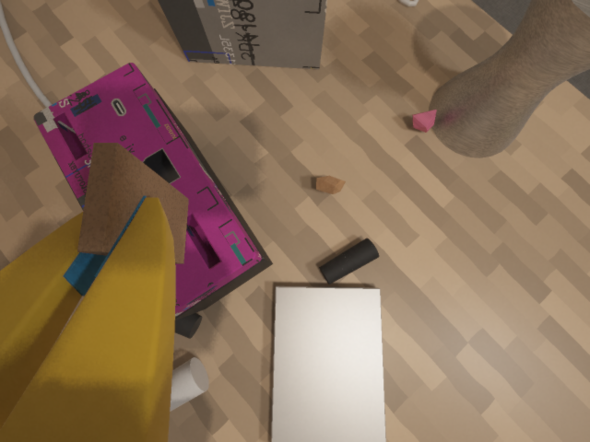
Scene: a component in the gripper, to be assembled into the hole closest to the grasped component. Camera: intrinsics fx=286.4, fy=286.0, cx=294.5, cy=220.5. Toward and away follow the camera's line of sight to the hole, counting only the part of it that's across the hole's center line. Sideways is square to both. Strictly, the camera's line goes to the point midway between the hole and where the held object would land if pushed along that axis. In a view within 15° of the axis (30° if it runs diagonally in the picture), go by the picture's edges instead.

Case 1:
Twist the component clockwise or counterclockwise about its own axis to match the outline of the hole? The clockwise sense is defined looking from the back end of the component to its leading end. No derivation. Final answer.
counterclockwise

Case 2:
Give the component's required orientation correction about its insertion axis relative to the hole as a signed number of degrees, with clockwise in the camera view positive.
-34°

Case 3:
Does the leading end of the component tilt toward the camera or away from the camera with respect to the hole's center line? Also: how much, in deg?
1° away

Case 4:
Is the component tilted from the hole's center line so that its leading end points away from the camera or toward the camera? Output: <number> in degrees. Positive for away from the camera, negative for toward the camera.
1

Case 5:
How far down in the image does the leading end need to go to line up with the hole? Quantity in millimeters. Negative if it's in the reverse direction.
0.9

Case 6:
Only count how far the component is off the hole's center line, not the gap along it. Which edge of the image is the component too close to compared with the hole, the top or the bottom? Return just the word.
top

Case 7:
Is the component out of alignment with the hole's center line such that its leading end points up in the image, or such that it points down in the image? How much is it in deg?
1° down

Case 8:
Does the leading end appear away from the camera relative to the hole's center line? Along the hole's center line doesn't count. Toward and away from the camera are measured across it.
yes
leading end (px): (179, 230)
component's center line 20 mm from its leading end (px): (155, 220)
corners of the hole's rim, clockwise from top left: (179, 220), (191, 213), (220, 261), (208, 268)
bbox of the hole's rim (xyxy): [179, 213, 220, 268]
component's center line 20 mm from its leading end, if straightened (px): (154, 221)
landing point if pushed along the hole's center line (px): (194, 236)
